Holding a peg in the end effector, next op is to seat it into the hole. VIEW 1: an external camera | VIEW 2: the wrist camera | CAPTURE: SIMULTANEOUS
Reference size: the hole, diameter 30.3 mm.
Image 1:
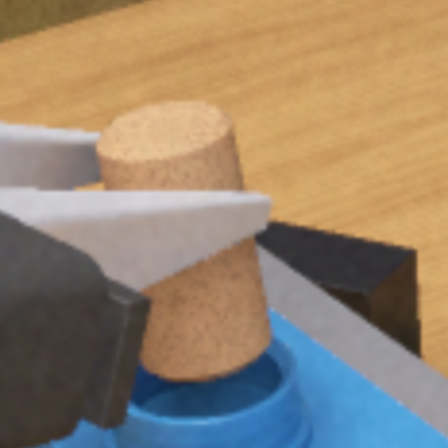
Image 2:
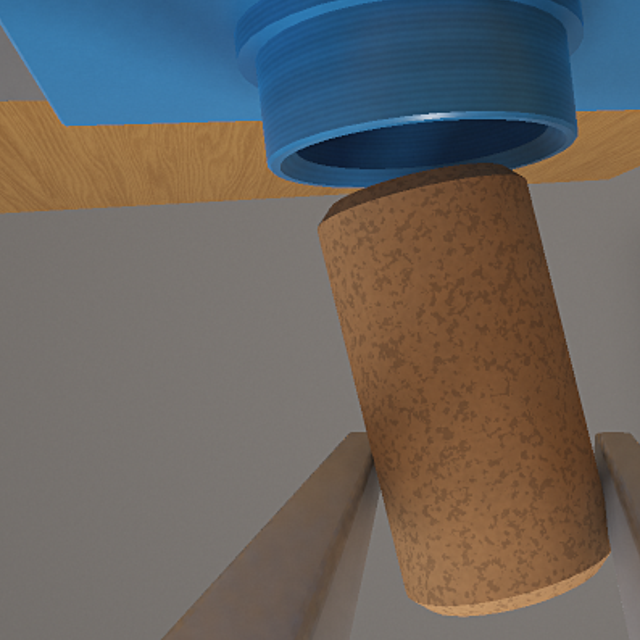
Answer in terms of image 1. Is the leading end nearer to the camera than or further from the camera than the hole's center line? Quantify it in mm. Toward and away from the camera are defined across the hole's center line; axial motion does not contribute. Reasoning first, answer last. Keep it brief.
Image 1: leading end at (208, 355), hole at (202, 372)
Image 2: leading end at (419, 191), hole at (425, 157)
Let g be the gap along the axis, d the offset away from image 1's camera, and s the offset to the right in image 1
s ≈ 1.4 mm
In image 1 it looks 3.1 mm out along the axis: 0.87 g + 0.5 d = 3.1
In image 2 it looks -1.2 mm across the axis (right is positive): 0.73 d - 0.68 s = -1.2
Solving: g = 3.8 mm, d = -0.3 mm
Answer: 0.3 mm nearer
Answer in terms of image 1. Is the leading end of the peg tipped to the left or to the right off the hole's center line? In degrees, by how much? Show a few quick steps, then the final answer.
Leading end at (208, 355)
30 mm back along its center line: (180, 213)
If it were straight, that would be at (195, 216)
The difference has a component of 15.2 px to the left
At about 5.31 px/mm, that's 15.2 / 5.31 = 2.9 mm
Its tail end leans asin(2.9 / 30) = 6° that way, so its leading end points to the right
Answer: 6 degrees right
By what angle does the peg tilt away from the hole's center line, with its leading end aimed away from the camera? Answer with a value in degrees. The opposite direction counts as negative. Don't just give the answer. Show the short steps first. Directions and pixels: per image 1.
If it were straight, the peg would be seen about 60° from end-on
It's seen about 65° from end-on
Its tail end leans 65 - 60 = 5° further from the camera, so its leading end points nearer to the camera
Answer: -5
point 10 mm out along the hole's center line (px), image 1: (198, 327)
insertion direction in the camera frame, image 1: [0.03, 0.91, 0.42]
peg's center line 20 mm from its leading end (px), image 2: (458, 351)
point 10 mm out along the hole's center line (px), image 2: (434, 240)
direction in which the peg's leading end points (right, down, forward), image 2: [-0.24, -0.97, 0.00]
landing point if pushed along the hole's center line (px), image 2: (415, 160)
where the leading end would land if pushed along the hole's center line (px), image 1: (209, 372)
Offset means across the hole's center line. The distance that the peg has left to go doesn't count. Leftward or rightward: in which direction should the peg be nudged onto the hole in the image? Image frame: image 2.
Rightward
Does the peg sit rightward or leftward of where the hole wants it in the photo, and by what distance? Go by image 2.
Leftward, 1.2 mm
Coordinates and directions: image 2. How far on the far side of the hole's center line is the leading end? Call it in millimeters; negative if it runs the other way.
0.7
